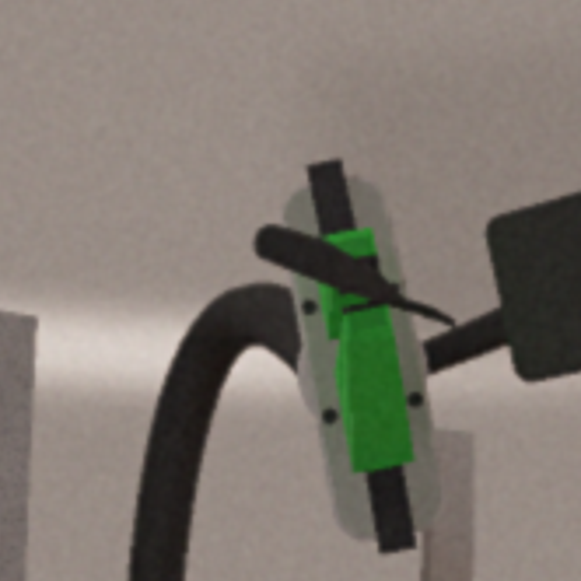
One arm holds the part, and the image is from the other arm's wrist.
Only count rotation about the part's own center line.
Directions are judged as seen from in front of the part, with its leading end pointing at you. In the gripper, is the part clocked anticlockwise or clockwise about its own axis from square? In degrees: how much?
31 degrees clockwise
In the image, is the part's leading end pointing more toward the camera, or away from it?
Toward
